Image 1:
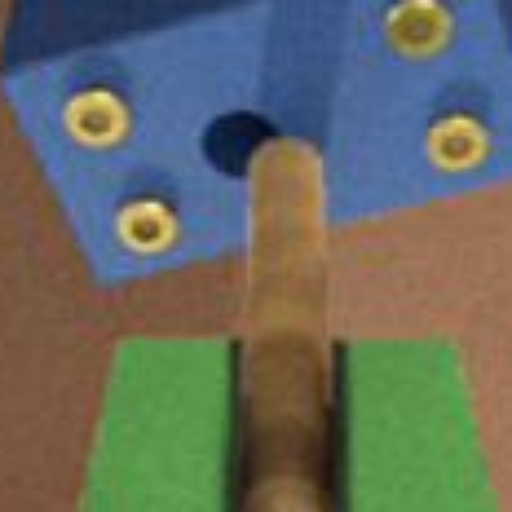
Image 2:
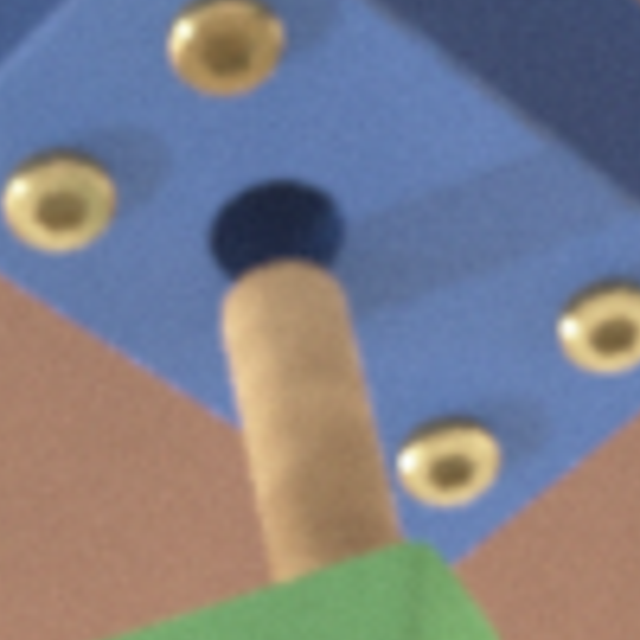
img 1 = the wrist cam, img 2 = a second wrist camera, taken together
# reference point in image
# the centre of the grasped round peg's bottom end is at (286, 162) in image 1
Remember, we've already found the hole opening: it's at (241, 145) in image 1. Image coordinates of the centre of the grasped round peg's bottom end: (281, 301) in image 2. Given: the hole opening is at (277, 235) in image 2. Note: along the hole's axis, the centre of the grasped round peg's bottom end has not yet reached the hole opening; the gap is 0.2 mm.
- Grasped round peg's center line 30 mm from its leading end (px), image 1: (287, 466)
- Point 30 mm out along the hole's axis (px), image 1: (229, 445)
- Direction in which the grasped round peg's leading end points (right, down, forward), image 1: [0.00, -0.62, 0.79]
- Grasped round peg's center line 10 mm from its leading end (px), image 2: (317, 465)
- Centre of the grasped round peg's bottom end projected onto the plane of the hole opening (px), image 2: (281, 299)
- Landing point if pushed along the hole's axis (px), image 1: (286, 161)
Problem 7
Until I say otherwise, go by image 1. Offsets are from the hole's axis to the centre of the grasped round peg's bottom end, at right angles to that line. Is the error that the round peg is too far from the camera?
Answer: Yes
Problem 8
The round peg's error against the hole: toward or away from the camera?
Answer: Away
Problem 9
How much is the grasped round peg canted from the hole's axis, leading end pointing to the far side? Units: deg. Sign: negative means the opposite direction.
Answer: 0
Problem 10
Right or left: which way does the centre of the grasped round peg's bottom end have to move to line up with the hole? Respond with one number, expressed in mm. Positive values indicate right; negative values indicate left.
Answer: -3.0
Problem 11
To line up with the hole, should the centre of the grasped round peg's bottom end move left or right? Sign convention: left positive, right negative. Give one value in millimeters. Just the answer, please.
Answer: 3.0
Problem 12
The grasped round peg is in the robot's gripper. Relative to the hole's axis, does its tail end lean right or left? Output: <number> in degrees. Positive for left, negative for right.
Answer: 0
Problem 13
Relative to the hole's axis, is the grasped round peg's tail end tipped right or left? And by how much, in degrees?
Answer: 0°
